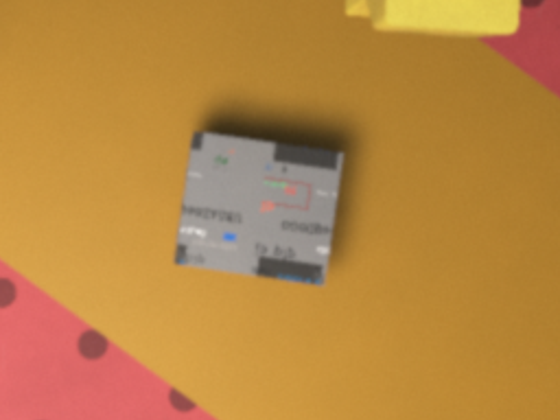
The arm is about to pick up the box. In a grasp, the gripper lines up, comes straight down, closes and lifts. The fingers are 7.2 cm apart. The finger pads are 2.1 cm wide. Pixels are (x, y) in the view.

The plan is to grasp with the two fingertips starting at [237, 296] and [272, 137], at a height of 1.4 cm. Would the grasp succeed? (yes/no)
yes
